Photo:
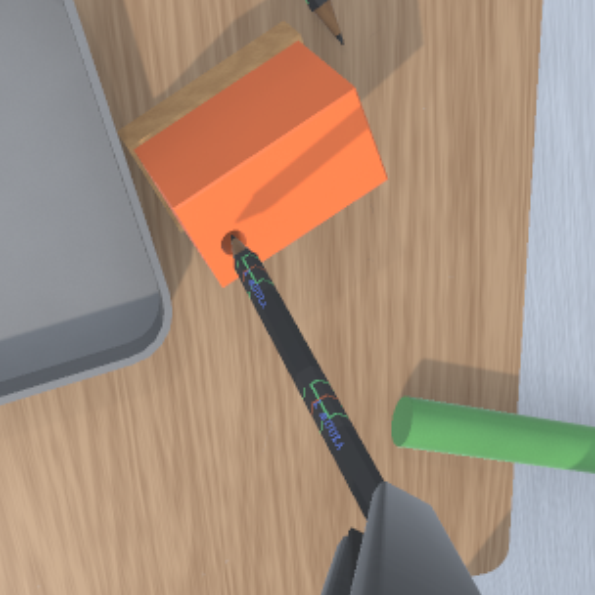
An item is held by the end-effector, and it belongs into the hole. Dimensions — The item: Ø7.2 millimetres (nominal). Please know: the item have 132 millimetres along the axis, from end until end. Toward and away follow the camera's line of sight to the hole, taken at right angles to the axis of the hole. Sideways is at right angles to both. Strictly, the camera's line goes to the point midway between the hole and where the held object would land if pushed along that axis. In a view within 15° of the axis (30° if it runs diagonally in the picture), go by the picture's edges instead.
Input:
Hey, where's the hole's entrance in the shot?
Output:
x=233, y=243

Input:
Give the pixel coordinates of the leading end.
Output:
x=231, y=235

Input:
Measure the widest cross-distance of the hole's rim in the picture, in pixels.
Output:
27 px

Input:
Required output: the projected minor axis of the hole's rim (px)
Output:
24 px

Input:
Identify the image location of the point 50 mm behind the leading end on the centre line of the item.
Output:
x=292, y=347

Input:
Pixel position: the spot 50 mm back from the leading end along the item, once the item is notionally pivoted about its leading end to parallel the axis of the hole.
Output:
x=302, y=331

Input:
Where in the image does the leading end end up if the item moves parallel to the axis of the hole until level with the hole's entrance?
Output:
x=227, y=229

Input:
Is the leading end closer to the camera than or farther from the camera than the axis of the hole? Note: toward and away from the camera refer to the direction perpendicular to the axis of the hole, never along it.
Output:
closer

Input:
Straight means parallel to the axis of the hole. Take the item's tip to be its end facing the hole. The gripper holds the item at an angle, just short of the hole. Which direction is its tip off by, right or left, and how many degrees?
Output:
Right, 5 degrees

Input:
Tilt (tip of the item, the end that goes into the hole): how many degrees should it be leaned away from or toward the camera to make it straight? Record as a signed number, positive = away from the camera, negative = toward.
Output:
2°

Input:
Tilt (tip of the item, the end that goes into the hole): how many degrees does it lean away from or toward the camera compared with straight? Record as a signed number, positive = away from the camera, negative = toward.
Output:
-2°
